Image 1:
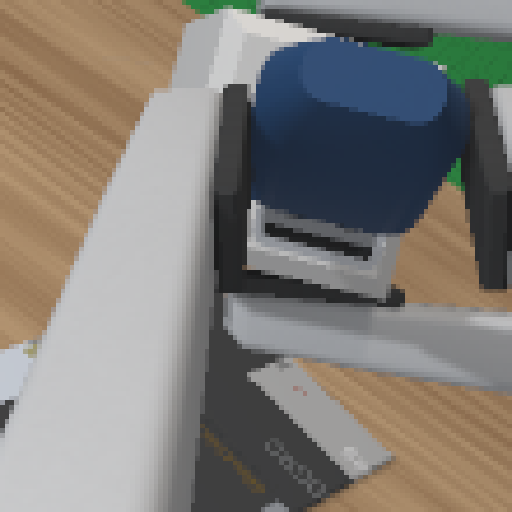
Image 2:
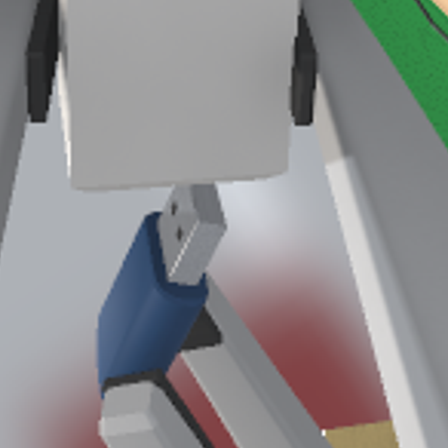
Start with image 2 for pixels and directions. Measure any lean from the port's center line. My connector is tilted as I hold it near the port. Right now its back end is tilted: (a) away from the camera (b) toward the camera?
a

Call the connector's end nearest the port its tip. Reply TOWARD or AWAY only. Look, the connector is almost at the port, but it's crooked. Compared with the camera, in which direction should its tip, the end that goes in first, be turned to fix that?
AWAY

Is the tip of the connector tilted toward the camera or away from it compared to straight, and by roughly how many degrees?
Toward the camera, 6°

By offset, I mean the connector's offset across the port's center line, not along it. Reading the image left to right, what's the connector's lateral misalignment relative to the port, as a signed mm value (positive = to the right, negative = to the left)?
-2 mm

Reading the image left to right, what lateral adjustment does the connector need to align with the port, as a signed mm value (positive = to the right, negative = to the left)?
+2 mm

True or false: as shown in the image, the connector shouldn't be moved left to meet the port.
True

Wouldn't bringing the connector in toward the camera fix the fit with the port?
Yes

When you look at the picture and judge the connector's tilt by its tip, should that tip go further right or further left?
The tip should go further left.

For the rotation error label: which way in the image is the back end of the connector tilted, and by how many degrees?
Left, 20°
